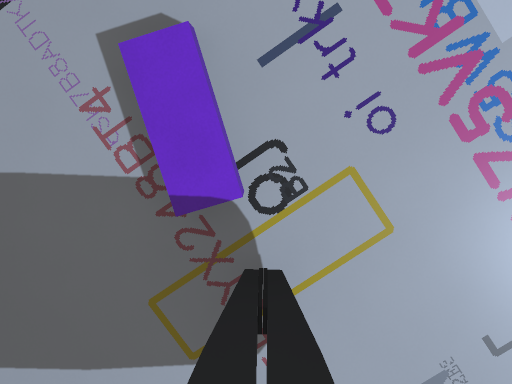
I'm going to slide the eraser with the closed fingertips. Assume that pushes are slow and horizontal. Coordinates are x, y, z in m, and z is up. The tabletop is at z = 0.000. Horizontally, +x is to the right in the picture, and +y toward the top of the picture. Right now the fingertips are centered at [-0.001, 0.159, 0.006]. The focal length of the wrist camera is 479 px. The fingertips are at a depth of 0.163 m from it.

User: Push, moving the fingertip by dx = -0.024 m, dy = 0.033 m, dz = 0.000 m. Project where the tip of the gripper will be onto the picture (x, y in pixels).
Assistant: [191, 185]

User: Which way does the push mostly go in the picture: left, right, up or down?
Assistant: up

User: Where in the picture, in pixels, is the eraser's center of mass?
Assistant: [185, 121]

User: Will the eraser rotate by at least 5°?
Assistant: Yes.

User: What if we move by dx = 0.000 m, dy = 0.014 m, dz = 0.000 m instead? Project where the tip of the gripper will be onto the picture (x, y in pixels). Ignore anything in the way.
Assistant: [263, 240]
